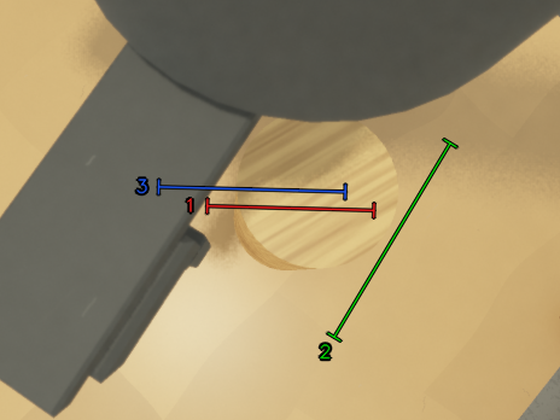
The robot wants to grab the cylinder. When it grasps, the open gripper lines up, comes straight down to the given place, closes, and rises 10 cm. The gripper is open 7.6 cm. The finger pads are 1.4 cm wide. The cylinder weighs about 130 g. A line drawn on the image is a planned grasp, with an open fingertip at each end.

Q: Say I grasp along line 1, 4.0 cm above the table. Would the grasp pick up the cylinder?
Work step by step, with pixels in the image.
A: Open fingertips: [207, 206] and [373, 210]
Way in: clear.
The fingers overlap it by 5.0 cm from their tips.
Width at the pads: 5.6 cm
Once gripped, the pads press on it head-on.
Weight: about 130 g
Center of mass: [298, 205], 0.1 cm horizontally from the middle of where it's gripped
The pads can hold that.
Answer: Yes.
